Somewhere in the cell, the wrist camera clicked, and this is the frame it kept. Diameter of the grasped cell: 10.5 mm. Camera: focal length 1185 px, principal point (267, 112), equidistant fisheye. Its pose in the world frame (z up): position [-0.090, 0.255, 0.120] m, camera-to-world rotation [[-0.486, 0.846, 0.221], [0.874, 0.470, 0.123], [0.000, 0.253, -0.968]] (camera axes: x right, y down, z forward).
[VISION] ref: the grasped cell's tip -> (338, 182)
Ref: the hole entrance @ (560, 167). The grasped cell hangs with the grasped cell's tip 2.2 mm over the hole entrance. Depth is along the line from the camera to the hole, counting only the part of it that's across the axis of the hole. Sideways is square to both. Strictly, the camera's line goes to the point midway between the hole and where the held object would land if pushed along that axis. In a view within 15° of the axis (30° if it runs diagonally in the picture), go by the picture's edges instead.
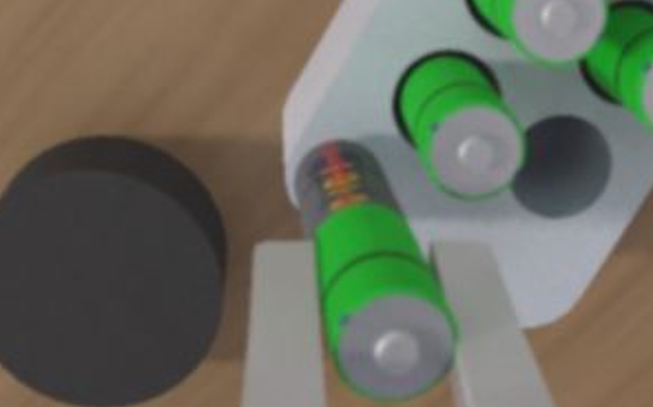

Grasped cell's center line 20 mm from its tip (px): (359, 243)
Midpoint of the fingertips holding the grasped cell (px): (371, 255)
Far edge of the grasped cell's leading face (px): (357, 218)
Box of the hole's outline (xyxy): [507, 115, 611, 218]
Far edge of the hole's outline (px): (580, 212)
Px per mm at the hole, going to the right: 8.3
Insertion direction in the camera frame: [0.00, -0.25, 0.97]
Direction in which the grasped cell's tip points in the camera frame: [-0.05, -0.25, 0.97]
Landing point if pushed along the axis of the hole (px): (337, 176)
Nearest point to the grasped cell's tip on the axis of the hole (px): (564, 173)
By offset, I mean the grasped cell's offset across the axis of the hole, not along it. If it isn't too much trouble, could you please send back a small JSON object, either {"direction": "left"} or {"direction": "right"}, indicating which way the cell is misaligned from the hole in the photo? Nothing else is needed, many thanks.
{"direction": "left"}
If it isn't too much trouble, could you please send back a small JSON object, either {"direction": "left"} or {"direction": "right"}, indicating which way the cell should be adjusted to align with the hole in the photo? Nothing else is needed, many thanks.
{"direction": "right"}
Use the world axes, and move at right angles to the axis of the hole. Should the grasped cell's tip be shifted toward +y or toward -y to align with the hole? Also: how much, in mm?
23 mm +y
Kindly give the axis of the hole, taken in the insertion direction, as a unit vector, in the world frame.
[0.00, 0.00, -1.00]
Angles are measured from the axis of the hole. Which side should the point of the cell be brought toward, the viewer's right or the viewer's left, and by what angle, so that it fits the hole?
The viewer's right, 3°
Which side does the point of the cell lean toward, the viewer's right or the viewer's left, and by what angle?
The viewer's left, 3°
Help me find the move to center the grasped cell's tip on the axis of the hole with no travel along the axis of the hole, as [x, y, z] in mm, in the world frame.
[-13.8, 22.9, 0.0]
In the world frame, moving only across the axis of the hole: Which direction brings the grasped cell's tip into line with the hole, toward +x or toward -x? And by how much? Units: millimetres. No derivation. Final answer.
14 mm -x
